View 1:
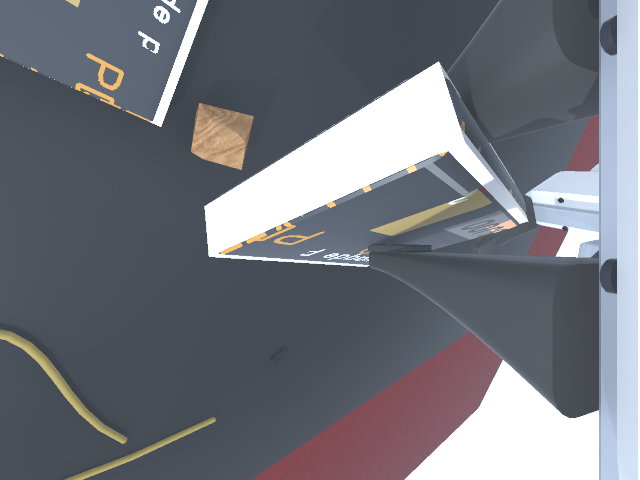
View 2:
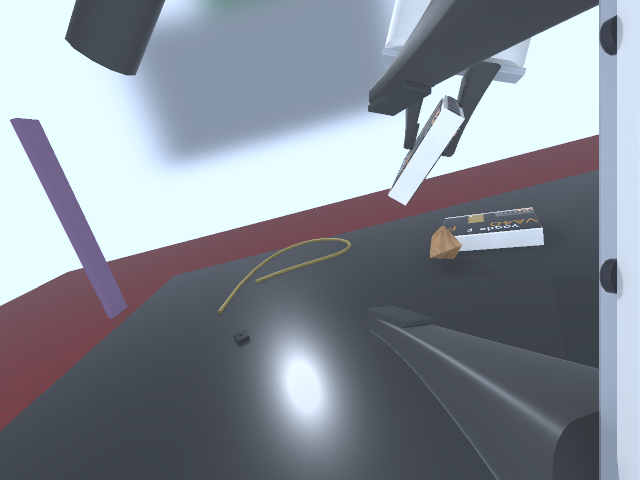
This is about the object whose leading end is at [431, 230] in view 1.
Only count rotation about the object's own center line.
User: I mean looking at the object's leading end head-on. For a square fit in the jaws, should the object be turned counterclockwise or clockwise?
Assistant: Counterclockwise
